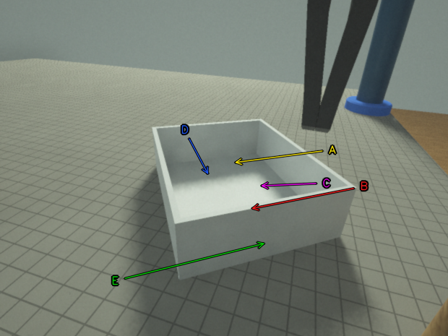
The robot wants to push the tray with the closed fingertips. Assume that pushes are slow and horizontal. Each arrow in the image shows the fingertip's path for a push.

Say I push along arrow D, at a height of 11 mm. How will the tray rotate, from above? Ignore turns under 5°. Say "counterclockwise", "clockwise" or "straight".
counterclockwise
